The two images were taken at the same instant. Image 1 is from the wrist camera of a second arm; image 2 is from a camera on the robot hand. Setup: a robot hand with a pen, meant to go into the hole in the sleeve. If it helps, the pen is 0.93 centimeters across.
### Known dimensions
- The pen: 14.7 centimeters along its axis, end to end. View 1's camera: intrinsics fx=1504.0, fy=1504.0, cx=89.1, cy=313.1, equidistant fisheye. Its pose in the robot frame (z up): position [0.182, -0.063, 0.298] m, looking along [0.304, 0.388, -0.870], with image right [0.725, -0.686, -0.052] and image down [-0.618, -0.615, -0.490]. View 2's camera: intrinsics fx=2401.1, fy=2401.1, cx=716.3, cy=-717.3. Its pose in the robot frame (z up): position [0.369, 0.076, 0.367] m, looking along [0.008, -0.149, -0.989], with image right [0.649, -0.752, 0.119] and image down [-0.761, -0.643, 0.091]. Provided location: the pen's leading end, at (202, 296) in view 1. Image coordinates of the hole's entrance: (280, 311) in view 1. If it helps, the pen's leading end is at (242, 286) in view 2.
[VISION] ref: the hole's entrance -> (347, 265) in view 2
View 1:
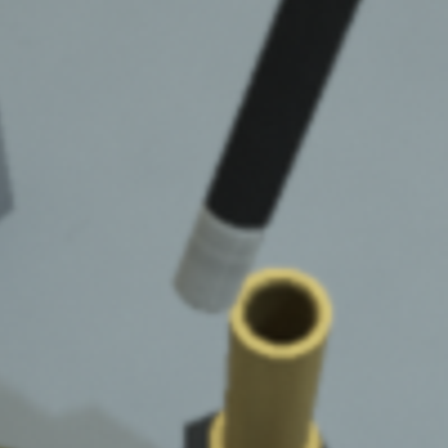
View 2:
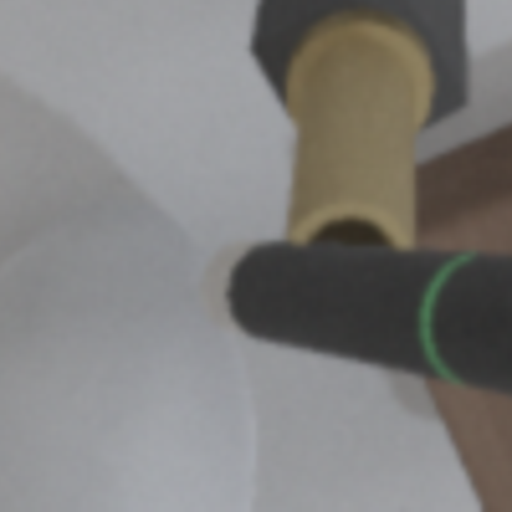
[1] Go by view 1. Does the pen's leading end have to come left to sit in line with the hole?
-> no
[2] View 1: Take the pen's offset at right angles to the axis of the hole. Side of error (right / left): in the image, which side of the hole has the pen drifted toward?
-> Left
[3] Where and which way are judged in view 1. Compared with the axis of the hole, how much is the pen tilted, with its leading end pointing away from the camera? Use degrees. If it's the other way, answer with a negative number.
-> -25.5
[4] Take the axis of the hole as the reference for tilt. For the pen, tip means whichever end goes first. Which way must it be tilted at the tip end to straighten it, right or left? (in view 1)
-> right
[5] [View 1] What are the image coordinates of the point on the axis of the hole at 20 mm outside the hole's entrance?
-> (289, 234)
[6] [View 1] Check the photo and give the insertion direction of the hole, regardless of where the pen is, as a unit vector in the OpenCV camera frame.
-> [0.05, 0.49, 0.87]
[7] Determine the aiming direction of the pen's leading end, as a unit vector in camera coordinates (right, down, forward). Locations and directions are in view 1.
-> [-0.27, 0.77, 0.58]
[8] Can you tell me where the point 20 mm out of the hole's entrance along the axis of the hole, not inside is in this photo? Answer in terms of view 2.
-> (340, 365)
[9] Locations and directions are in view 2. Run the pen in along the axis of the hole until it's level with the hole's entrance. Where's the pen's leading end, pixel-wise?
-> (244, 272)
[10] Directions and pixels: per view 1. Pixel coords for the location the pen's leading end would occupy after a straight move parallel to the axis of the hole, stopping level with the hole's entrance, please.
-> (202, 307)
